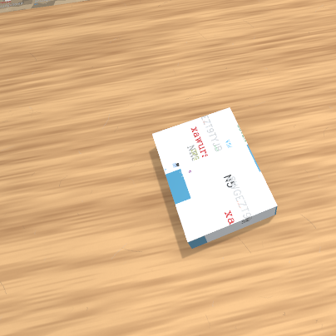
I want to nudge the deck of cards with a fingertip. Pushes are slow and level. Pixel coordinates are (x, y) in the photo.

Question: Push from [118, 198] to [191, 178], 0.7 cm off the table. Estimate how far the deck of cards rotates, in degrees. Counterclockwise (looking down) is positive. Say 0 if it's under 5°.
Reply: 0
